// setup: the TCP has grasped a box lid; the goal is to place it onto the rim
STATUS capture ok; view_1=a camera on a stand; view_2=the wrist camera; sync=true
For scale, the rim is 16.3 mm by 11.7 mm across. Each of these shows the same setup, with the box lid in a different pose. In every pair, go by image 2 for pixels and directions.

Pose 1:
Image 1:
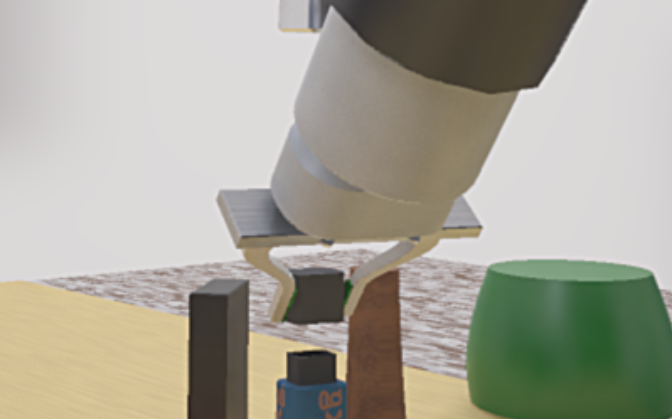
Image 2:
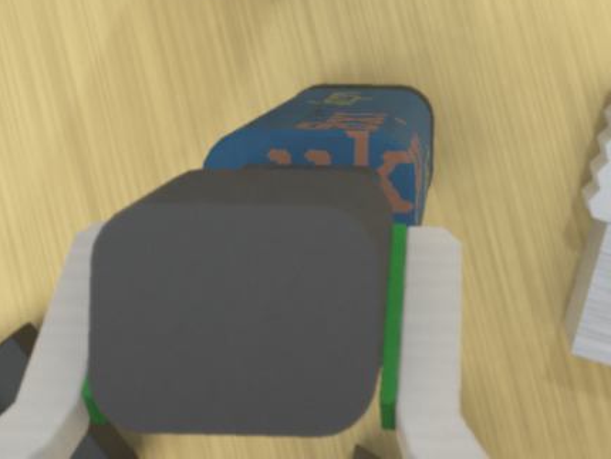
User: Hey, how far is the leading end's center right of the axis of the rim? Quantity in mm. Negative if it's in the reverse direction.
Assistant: 0.0

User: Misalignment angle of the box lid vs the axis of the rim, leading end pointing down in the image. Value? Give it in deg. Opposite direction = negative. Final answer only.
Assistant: 0.0

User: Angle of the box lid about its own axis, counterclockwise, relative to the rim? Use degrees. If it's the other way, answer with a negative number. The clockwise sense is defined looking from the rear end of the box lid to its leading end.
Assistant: 0.0

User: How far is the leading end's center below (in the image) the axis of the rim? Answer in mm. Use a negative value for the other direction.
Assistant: 0.0
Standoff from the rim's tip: 11.8 mm

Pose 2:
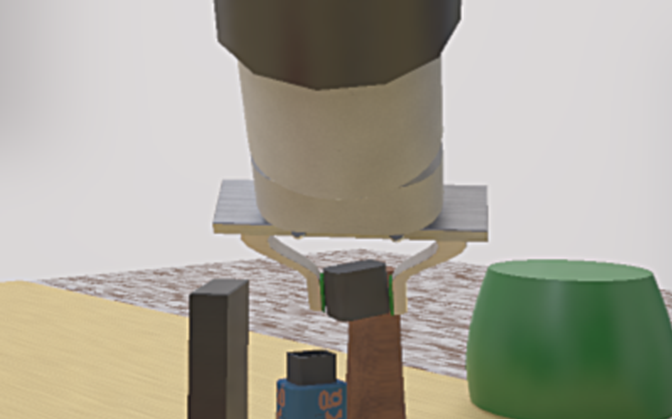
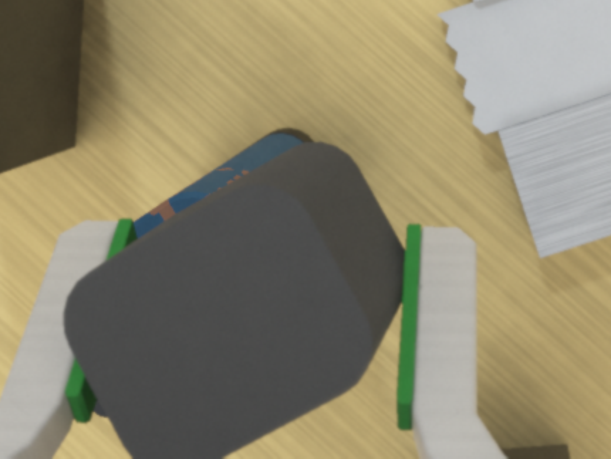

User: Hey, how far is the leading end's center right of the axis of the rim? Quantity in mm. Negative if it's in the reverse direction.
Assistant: 16.8

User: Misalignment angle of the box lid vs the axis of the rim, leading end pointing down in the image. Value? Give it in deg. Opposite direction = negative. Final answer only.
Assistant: -3.8

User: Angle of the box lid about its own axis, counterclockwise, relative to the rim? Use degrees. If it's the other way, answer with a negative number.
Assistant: -4.0

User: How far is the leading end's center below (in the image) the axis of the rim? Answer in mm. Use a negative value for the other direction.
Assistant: -9.8
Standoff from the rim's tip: 13.0 mm

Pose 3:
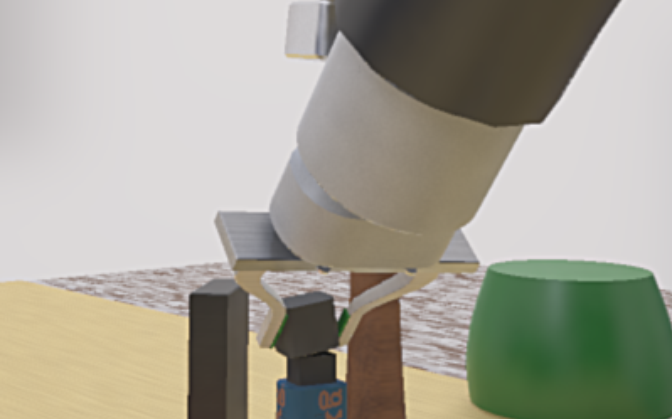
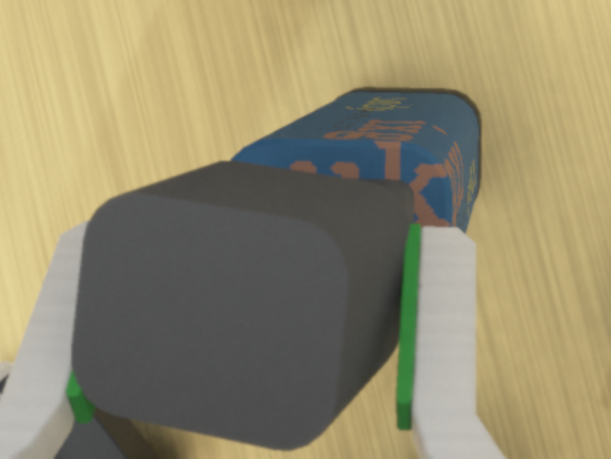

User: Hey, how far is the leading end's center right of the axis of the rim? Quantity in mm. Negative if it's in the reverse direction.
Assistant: -1.8

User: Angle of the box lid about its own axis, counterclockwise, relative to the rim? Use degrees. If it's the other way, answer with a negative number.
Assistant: -5.5

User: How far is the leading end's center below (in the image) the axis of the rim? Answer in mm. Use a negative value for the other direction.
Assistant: 0.1
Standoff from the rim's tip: 1.9 mm

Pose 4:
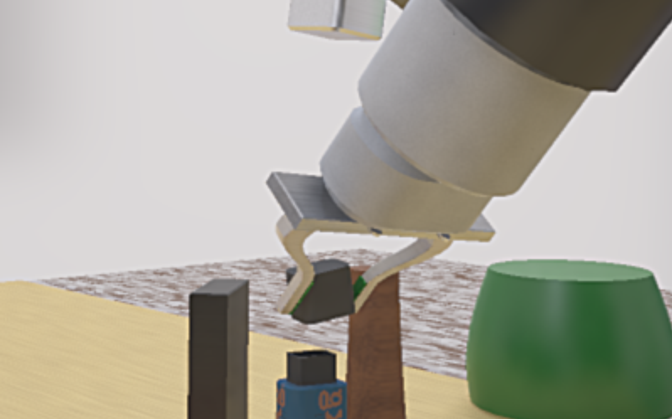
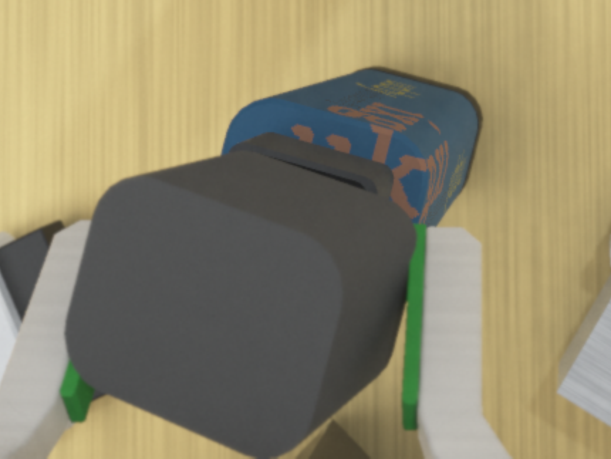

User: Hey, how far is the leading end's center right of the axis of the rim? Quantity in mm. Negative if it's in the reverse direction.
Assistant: 4.0

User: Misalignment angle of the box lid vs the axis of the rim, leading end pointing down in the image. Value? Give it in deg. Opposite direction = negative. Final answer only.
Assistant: 0.6

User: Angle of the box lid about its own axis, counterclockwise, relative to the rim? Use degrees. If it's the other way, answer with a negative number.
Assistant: -0.9

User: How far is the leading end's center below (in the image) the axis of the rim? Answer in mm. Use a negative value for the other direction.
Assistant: 2.0
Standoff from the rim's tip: 13.5 mm
